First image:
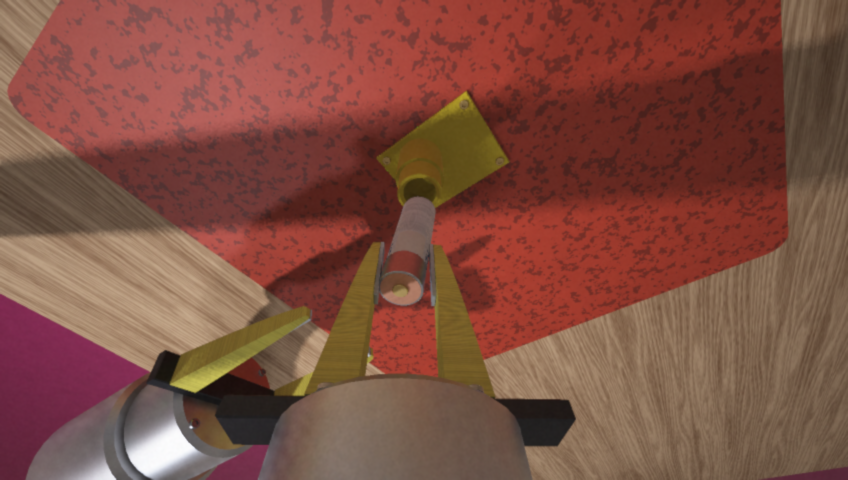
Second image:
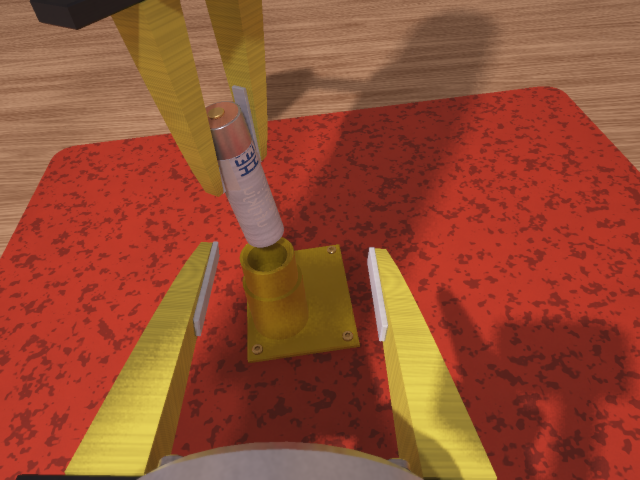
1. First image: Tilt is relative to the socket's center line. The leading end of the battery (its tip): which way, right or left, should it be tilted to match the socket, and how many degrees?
Left, 6°
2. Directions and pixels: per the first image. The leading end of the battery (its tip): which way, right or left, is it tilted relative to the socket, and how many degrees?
Right, 6°
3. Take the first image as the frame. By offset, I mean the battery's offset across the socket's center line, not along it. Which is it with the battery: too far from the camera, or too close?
Too far from the camera, 2 mm.
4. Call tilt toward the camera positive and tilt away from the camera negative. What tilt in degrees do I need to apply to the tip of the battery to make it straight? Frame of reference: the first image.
+4°
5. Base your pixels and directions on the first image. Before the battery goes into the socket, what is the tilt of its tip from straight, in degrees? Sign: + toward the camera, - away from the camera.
-4°
